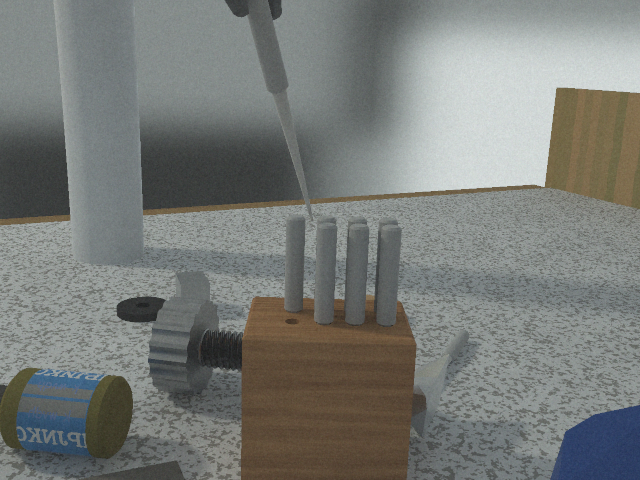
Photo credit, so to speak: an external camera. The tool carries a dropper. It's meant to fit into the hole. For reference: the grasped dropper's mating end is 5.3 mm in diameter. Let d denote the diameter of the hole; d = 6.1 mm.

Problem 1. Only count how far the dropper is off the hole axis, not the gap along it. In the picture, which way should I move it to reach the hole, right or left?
left
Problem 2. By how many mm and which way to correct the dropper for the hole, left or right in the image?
6.6 mm left
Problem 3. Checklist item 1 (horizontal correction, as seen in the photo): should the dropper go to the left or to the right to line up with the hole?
Left
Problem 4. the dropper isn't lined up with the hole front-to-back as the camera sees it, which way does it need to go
forward, toward the camera
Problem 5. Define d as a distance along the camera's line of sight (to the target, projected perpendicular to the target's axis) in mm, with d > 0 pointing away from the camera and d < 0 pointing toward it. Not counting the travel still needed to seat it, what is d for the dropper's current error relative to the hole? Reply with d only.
3.1
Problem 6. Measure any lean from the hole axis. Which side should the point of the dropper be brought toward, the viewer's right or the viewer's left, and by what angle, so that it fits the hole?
The viewer's left, 14°
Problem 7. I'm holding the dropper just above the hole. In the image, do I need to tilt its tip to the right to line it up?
No
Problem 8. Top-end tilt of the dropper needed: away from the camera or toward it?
The top end needs tilting 19° away from the camera.
